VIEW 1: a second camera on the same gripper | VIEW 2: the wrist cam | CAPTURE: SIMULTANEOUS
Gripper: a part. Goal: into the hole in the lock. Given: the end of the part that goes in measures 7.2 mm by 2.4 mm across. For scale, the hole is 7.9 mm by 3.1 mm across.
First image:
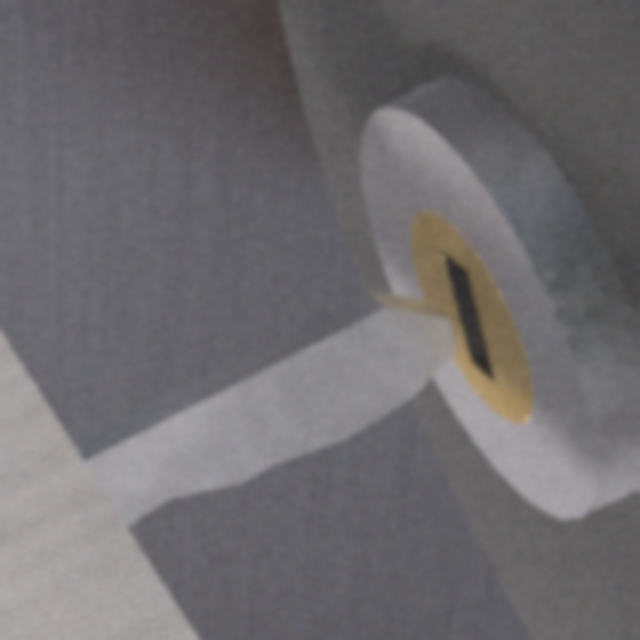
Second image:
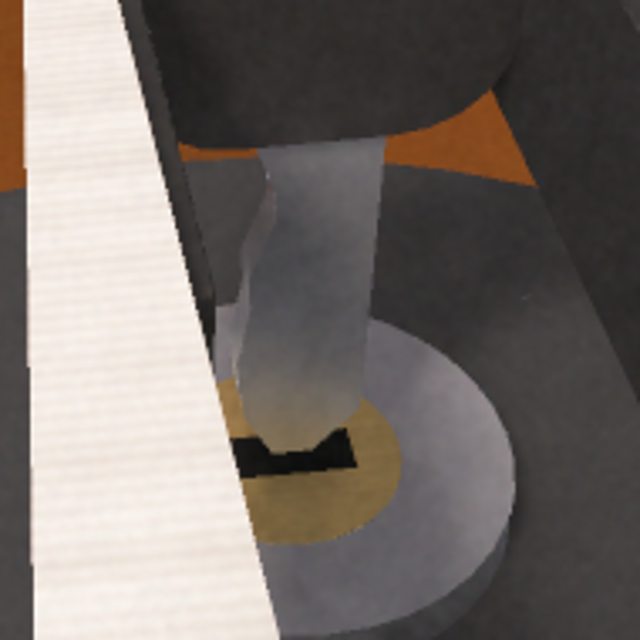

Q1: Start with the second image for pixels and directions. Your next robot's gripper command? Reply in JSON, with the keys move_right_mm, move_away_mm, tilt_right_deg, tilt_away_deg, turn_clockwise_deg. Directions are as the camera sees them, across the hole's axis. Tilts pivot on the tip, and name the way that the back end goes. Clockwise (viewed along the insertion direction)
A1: {"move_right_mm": -0.3, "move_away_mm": -0.2, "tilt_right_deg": 0, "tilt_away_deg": 0, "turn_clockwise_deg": 0}
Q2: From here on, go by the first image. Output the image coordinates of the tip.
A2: (444, 325)
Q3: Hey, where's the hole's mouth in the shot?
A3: (470, 318)
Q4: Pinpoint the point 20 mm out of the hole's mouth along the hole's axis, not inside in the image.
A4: (136, 484)
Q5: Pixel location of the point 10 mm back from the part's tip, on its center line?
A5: (274, 410)
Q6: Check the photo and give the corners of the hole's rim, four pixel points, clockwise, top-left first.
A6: (442, 249), (469, 270), (497, 385), (471, 361)
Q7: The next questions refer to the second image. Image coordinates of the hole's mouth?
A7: (282, 454)
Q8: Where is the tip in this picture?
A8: (287, 435)
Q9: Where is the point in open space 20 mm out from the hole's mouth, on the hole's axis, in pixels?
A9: (297, 181)
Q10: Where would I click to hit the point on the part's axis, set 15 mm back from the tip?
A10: (300, 234)
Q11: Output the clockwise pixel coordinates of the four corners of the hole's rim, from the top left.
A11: (207, 441), (346, 428), (358, 468), (216, 481)
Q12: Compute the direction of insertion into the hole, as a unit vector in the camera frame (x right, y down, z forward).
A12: [0.08, 0.76, 0.65]
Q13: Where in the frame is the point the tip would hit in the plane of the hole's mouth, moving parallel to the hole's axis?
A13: (286, 452)
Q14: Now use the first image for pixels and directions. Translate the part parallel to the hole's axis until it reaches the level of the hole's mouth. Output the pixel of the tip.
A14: (468, 313)
